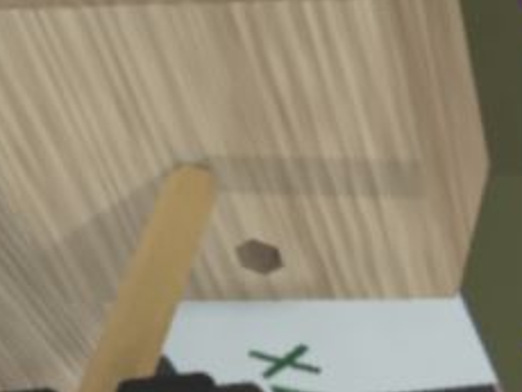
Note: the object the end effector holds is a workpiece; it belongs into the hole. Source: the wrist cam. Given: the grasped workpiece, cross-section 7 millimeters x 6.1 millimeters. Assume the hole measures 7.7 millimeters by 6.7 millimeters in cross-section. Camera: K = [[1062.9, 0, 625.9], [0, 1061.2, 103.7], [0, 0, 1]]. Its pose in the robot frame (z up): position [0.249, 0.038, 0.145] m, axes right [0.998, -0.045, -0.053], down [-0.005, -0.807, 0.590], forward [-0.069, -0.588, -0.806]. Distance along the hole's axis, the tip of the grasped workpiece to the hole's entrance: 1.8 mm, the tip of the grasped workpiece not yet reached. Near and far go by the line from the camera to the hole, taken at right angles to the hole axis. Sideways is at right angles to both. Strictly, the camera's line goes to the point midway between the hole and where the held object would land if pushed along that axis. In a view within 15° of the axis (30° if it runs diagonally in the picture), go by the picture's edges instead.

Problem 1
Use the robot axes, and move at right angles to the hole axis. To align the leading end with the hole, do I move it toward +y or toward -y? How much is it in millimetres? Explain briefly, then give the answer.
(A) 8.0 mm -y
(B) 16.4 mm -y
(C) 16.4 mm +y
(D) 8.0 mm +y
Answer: Move to the right ≈ 13.0 mm, along [0.83, -0.56, 0.00]
Move away from the viewer ≈ 11.0 mm, along [-0.56, -0.83, 0.00]
y: 13.0 × -0.56 + 11.0 × -0.83 = -16.4 mm
=> B
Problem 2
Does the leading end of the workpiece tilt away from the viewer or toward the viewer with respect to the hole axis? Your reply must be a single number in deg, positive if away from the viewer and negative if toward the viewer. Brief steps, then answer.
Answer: If it were straight, the workpiece would be seen about 47° from end-on
It's seen about 43° from end-on
Its rear end leans 47 - 43 = 4° toward the viewer, so its leading end points away from the viewer
=> 4
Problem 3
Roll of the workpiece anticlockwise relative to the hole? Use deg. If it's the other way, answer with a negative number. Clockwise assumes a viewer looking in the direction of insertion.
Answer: 0
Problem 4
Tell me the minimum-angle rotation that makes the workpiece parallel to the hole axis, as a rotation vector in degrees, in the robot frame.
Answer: [0, -8, 0]
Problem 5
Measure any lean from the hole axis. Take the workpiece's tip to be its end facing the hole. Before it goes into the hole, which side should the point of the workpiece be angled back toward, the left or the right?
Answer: It should be angled back toward the right.
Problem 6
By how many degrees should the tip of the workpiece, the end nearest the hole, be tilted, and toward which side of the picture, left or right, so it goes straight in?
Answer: 6° to the right
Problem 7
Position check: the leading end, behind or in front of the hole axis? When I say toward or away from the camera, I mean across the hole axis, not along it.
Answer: In front
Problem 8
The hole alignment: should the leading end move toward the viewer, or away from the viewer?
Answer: Away
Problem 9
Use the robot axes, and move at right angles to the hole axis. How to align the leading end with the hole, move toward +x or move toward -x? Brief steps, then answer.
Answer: Move to the right ≈ 13.0 mm, along [0.83, -0.56, 0.00]
Move away from the viewer ≈ 11.0 mm, along [-0.56, -0.83, 0.00]
x: 13.0 × 0.83 + 11.0 × -0.56 = 4.6 mm
=> +x
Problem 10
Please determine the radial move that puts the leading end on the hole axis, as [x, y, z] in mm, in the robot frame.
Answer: [4.6, -16.4, 0.0]
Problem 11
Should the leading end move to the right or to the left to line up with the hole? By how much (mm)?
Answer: Right, 13.0 mm
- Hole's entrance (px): (259,257)
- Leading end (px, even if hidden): (193,182)
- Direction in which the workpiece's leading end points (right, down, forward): [-0.08, -0.59, 0.81]
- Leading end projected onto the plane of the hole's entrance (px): (198,173)
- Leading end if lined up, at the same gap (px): (255,265)
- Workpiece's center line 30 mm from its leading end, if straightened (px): (96,347)
